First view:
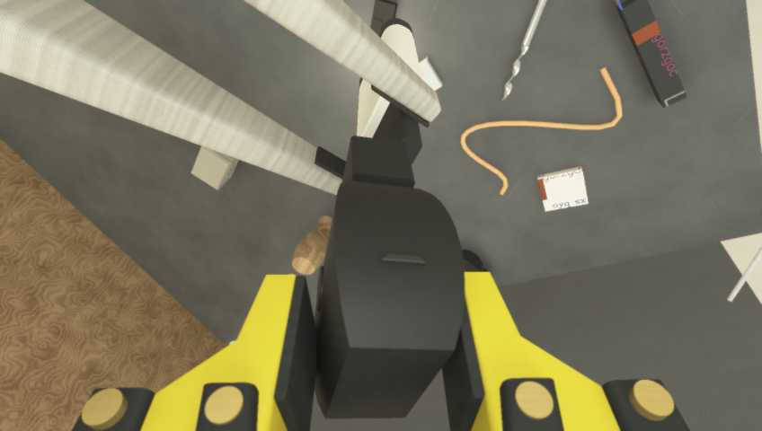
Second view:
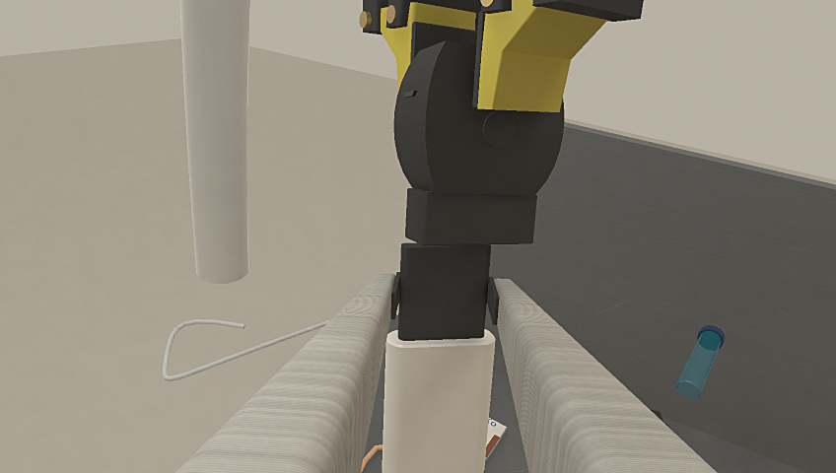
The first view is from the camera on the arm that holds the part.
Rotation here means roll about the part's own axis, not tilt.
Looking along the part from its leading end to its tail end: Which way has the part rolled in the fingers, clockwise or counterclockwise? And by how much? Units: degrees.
counterclockwise, 13°
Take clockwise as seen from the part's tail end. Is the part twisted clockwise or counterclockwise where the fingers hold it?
clockwise
